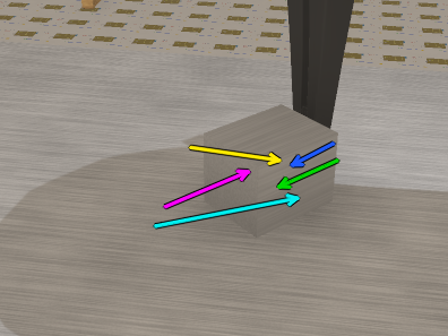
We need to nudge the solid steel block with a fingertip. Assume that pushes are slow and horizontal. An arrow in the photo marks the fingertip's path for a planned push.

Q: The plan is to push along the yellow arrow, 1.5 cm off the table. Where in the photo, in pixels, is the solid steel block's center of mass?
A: (269, 167)

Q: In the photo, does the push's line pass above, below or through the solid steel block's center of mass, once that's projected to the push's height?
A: Above it

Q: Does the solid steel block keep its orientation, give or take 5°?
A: No.
